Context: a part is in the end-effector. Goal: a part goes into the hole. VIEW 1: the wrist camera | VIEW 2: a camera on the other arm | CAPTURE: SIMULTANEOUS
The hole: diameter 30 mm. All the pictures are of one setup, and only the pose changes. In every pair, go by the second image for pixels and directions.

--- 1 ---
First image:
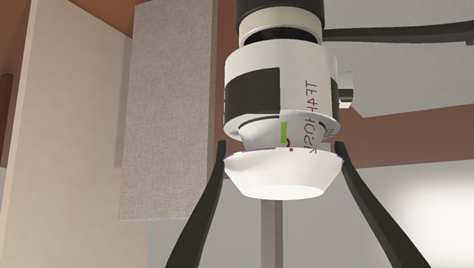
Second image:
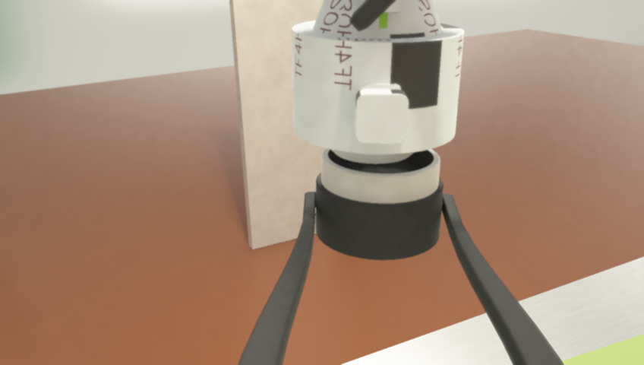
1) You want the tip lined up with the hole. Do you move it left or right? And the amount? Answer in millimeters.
right, 2 mm

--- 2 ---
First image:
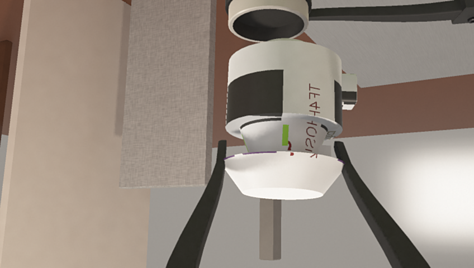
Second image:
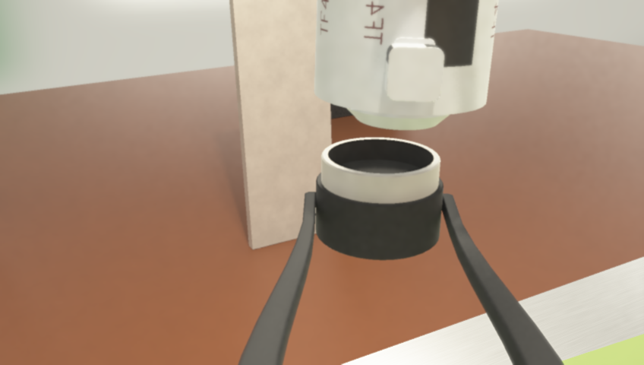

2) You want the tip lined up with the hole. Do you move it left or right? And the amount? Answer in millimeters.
left, 4 mm

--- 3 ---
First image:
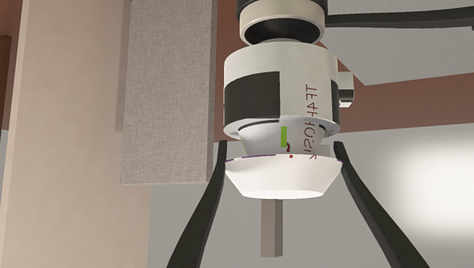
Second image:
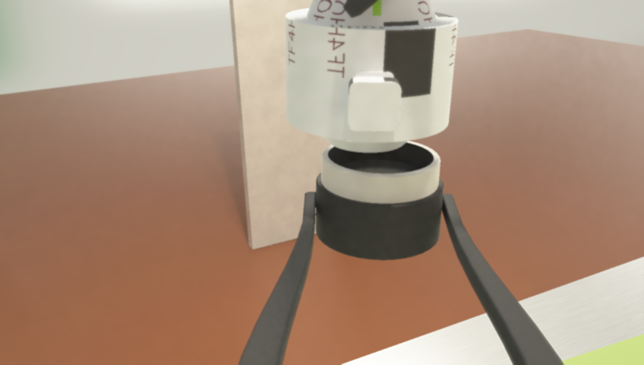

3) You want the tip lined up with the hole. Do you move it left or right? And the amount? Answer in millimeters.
right, 4 mm

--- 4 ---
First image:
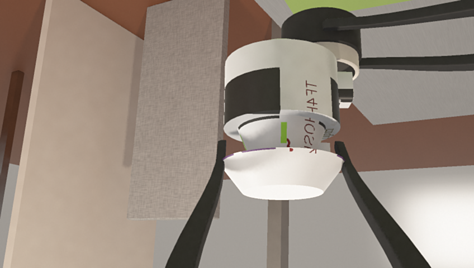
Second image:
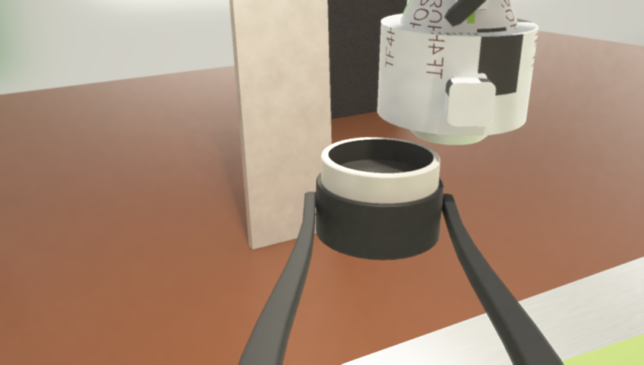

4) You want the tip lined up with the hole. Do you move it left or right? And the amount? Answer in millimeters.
left, 20 mm

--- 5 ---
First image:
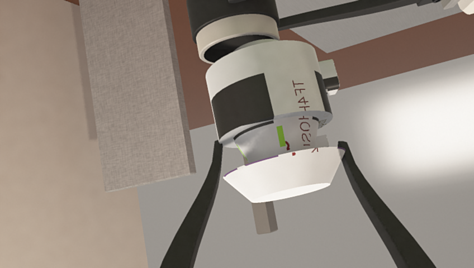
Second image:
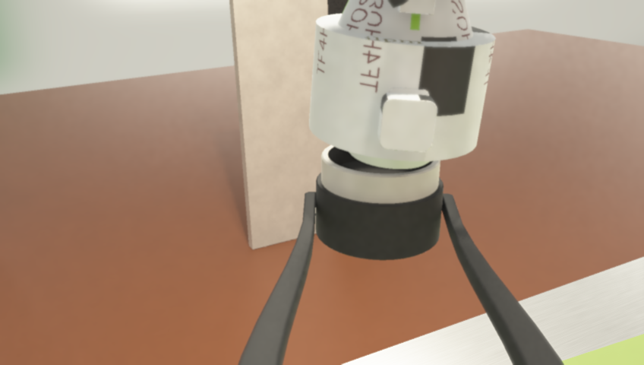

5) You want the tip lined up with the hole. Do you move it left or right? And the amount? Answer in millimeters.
left, 2 mm

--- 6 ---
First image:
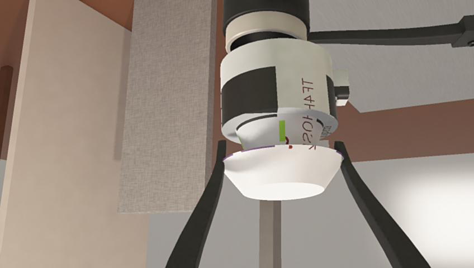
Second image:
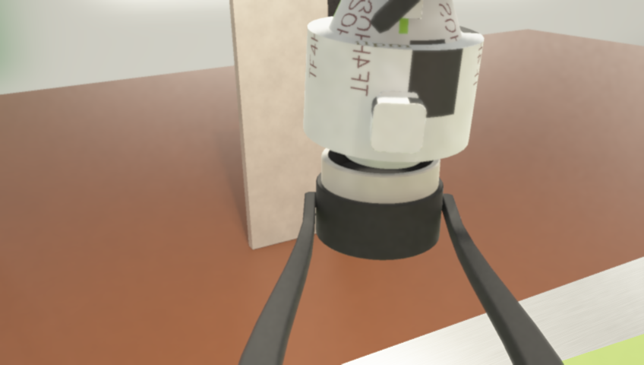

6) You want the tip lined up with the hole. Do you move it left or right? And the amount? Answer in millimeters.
left, 1 mm
